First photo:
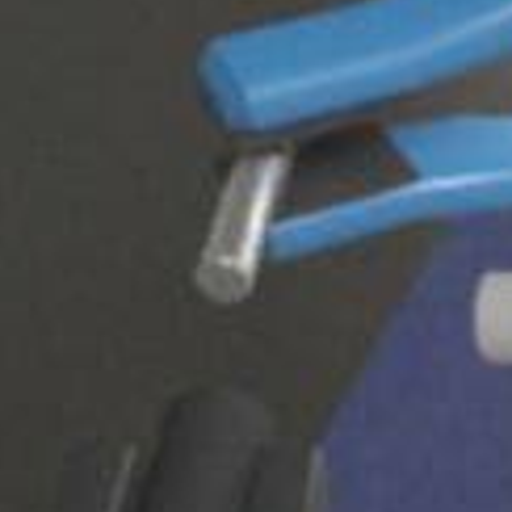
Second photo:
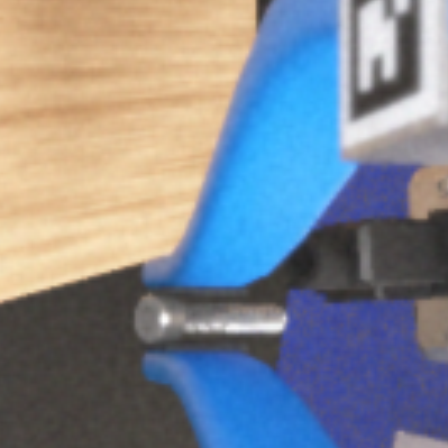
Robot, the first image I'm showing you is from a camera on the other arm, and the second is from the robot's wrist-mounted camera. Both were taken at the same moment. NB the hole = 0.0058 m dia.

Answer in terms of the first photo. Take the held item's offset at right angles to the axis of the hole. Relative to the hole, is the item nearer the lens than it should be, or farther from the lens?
Nearer

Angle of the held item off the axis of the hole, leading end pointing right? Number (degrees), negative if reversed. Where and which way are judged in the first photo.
-2

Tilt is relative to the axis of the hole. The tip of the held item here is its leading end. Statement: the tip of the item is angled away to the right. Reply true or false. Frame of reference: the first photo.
false
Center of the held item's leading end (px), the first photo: (223, 281)
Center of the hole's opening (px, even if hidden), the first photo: (221, 424)
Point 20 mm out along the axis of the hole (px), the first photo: (257, 280)
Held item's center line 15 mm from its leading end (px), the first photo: (254, 186)
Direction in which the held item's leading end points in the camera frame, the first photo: [-0.04, 0.61, -0.79]
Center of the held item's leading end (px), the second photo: (277, 319)
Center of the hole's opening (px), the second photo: (300, 260)
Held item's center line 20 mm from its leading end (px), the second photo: (194, 319)
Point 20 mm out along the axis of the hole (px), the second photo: (220, 260)
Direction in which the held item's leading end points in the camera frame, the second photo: [0.79, 0.00, 0.61]
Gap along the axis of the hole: 7 mm
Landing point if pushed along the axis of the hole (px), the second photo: (304, 317)
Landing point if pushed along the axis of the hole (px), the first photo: (207, 336)
